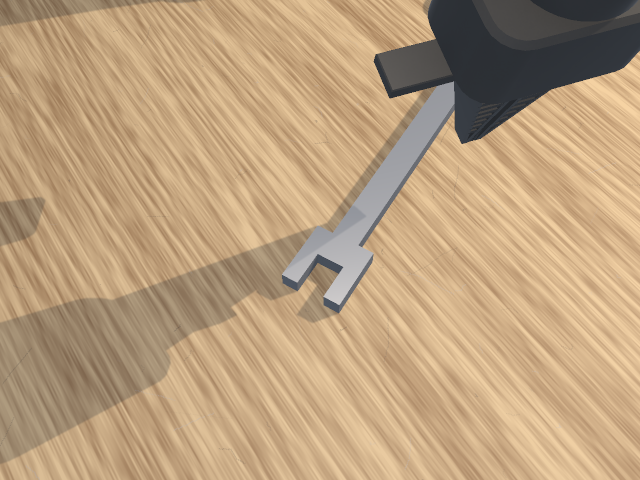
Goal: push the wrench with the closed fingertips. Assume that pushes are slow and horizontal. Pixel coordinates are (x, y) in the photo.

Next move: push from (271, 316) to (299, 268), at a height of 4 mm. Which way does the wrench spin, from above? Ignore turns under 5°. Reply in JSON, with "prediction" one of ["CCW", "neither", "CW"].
{"prediction": "neither"}
